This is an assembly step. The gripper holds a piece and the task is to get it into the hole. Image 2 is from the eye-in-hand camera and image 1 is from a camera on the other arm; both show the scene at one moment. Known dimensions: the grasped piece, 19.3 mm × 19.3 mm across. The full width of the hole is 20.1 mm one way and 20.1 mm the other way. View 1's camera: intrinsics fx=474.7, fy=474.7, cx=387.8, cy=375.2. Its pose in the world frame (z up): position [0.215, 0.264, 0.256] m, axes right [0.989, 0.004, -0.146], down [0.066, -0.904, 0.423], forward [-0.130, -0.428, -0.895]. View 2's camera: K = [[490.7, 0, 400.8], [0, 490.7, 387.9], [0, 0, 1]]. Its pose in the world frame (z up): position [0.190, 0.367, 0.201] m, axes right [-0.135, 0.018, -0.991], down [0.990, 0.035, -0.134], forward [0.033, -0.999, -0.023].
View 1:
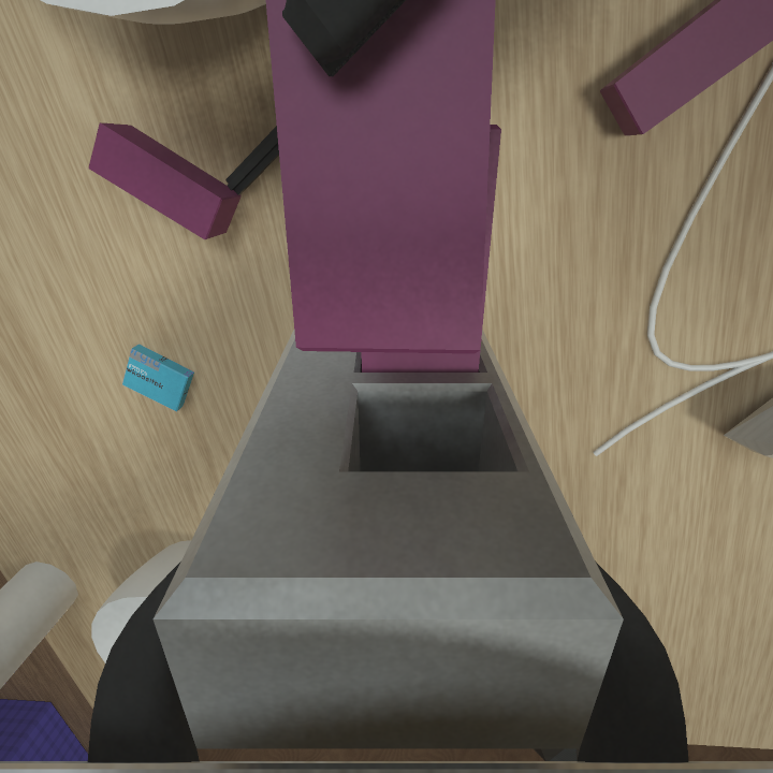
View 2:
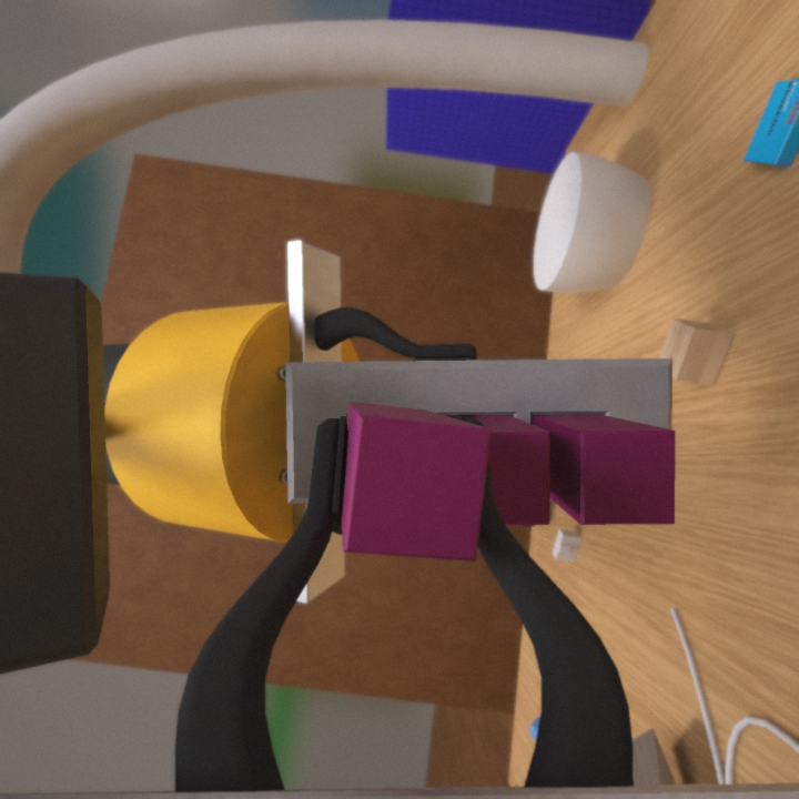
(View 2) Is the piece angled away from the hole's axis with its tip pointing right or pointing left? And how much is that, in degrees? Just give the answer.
Left, 8°
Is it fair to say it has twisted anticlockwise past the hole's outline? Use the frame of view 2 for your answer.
No
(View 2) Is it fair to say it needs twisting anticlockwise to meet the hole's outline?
Yes
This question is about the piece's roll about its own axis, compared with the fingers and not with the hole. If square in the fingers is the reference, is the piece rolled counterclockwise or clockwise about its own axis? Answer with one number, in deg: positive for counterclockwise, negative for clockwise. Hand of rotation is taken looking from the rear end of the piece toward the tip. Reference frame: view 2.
-7
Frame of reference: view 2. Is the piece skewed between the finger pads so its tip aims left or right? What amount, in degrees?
Left, 7°
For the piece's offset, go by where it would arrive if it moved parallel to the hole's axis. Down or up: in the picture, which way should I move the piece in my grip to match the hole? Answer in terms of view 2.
down
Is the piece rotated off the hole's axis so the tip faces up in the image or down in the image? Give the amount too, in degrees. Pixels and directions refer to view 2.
Down, 1°
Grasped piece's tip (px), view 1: (396, 331)
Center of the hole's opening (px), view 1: (427, 420)
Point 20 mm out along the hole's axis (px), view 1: (433, 275)
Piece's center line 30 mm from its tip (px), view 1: (391, 47)
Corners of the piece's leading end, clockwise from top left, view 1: (302, 351), (340, 316), (469, 317), (474, 353)
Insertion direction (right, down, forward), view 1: [0.00, 0.89, 0.45]
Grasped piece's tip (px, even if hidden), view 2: (383, 443)
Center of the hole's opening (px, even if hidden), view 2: (385, 452)
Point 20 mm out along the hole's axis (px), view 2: (381, 465)
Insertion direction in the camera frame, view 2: [0.01, -0.03, 1.00]
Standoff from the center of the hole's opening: 12.9 mm
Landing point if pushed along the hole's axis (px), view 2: (385, 437)
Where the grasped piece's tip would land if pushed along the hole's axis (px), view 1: (395, 420)
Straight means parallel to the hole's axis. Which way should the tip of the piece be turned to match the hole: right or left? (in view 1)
Left
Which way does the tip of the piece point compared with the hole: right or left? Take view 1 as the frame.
Right
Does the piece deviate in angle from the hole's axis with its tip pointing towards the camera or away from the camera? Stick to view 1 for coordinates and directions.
Towards
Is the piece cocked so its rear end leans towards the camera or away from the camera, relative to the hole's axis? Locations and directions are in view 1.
Away
